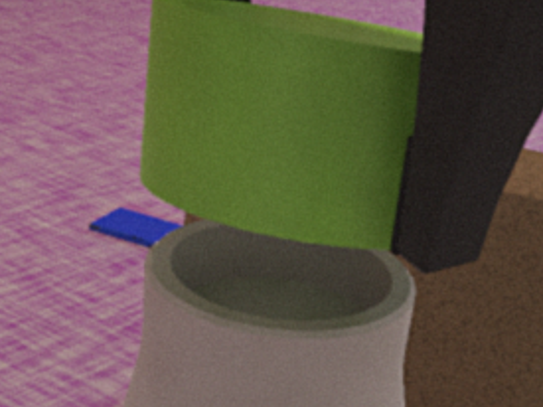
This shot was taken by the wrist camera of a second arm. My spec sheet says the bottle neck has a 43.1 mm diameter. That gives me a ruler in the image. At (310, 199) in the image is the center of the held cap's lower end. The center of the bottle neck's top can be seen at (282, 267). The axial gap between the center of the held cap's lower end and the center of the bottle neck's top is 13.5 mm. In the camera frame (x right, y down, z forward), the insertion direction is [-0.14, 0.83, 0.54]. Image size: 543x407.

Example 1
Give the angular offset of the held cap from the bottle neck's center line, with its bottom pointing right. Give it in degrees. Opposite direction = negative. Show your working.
Bottom at (310, 199)
20 mm back along its center line: (330, 57)
If it were straight, that would be at (326, 60)
The difference has a component of 4.0 px right
At about 7.26 px/mm, that's 4.0 / 7.26 = 0.6 mm
Its back end leans asin(0.6 / 20) = 2° that way, so its bottom points left
Final answer: -2
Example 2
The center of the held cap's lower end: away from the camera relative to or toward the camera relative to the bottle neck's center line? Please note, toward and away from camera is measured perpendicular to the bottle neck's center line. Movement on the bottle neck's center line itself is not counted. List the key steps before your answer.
Bottom at (310, 199), bottle neck at (282, 267)
Gap along the axis ≈ 13.5 mm
Pushed straight on, it lands at (300, 281)
Its miss has a component of 12.4 px toward the camera
Scale that way ≈ 2.76 px/mm
Offset = 12.4 / 2.76 = 4.5 mm
Final answer: toward
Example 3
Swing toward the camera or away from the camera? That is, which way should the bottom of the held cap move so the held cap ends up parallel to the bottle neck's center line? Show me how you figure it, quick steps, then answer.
If it were straight, the held cap would be seen about 69° from end-on
It's seen about 77° from end-on
Its back end leans 77 - 69 = 8° away from the camera, so its bottom points toward the camera
Final answer: away
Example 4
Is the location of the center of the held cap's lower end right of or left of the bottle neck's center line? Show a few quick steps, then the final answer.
Bottom at (310, 199), bottle neck at (282, 267)
Gap along the axis ≈ 13.5 mm
Pushed straight on, it lands at (300, 281)
Its miss has a component of 19.4 px right
Scale that way ≈ 6.39 px/mm
Offset = 19.4 / 6.39 = 3.0 mm
Final answer: right
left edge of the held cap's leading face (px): (142, 172)
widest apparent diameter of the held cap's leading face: 338 px
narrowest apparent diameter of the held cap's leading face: 76 px
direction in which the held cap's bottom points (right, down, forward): [-0.16, 0.90, 0.41]
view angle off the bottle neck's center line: 65°
